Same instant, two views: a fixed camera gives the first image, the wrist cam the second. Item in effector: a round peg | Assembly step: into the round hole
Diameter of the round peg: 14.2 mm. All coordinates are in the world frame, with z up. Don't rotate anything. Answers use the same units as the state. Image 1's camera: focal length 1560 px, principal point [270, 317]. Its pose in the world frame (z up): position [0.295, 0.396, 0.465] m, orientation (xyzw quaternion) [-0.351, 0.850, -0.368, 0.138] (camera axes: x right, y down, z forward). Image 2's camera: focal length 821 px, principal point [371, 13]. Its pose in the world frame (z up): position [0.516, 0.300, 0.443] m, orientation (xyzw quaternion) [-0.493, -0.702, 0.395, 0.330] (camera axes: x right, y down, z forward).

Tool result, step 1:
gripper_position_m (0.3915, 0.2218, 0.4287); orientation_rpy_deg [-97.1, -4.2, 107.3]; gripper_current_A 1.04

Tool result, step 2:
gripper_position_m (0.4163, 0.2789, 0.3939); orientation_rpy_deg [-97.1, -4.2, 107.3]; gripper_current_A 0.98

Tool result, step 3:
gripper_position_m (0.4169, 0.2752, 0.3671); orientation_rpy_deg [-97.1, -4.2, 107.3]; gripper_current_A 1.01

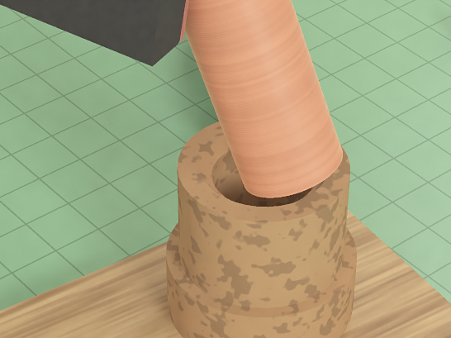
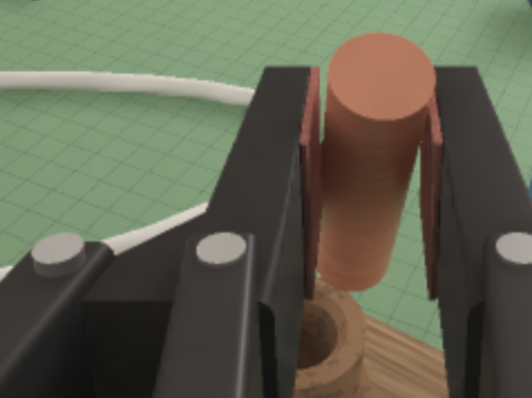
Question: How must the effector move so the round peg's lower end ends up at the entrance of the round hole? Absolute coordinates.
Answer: (0.4282, 0.2690, 0.3576)
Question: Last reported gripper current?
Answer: 1.01 A
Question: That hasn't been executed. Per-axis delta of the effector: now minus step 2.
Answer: (0.0006, -0.0037, -0.0268)
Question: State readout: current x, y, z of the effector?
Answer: (0.4169, 0.2752, 0.3671)
